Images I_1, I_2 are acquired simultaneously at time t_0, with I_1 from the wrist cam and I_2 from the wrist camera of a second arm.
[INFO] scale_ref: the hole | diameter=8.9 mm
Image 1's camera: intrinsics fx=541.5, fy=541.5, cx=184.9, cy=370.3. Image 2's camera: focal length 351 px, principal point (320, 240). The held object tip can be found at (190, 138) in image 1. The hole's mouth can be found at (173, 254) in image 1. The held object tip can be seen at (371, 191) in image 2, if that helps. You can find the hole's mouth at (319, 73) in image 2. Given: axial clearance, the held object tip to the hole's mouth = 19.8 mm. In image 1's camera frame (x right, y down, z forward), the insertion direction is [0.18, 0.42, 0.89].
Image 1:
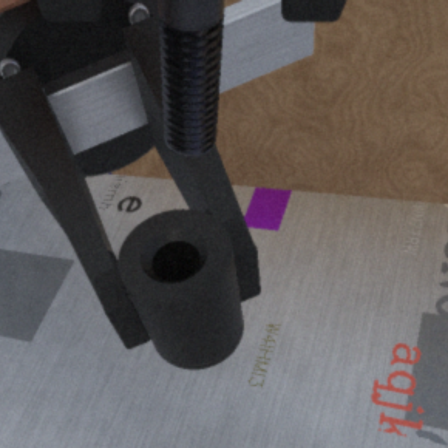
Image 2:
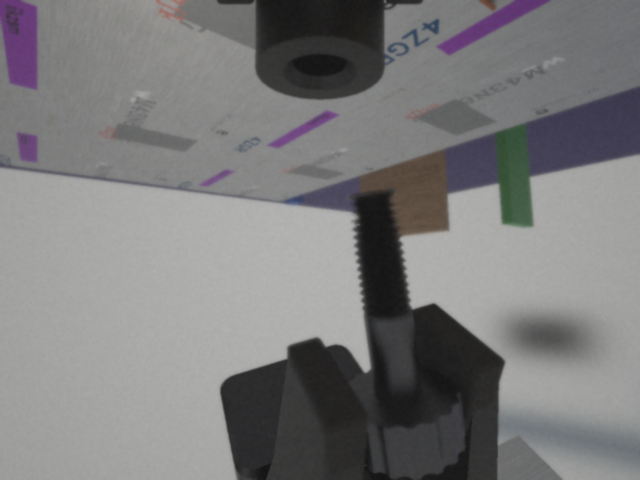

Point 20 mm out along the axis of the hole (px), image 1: (147, 171)
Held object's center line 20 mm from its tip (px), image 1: (191, 2)
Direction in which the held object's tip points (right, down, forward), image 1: [0.00, 0.39, 0.92]
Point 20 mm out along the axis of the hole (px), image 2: (319, 195)
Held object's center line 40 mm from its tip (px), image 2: (403, 432)
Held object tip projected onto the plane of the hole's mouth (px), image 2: (370, 64)
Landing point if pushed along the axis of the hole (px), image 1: (208, 226)
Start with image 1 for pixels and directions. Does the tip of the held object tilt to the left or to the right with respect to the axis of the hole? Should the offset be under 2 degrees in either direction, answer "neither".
Left
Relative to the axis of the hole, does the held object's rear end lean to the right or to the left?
Right
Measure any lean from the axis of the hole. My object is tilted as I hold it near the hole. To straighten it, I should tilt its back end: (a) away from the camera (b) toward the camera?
a
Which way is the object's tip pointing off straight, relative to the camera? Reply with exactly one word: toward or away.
away
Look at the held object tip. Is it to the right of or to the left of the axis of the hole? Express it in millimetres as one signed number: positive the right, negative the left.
+7.4
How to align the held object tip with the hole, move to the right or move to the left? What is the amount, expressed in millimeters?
Left, 7.4 mm
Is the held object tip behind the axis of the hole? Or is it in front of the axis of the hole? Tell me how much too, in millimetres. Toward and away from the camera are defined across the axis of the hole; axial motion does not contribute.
Behind, 4.2 mm
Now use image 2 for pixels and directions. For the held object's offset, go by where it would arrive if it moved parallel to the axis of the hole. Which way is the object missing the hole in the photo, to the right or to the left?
It's missing it to the right.
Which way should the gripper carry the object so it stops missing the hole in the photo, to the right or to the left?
It should carry it to the left.
